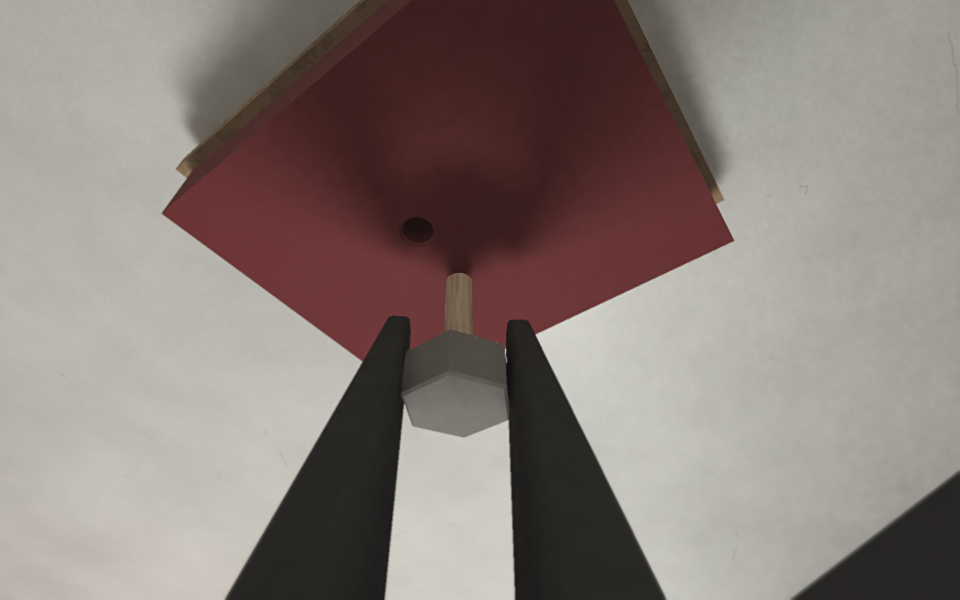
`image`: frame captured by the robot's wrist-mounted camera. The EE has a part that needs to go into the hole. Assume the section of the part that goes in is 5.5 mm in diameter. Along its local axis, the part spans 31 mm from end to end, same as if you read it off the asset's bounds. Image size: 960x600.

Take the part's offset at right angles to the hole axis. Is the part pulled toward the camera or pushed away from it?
pushed
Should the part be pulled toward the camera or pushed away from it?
pulled
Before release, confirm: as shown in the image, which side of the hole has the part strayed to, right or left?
Right
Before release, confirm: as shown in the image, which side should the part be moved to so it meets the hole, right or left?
Left
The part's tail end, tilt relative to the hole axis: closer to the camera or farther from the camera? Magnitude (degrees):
2 degrees farther
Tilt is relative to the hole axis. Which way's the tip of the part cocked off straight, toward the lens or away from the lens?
Toward
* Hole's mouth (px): [417, 232]
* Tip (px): [459, 282]
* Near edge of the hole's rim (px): [418, 219]
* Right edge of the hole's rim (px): [433, 233]
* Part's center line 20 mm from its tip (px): [458, 358]
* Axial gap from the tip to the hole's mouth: 3.0 mm
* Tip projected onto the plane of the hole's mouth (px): [459, 273]
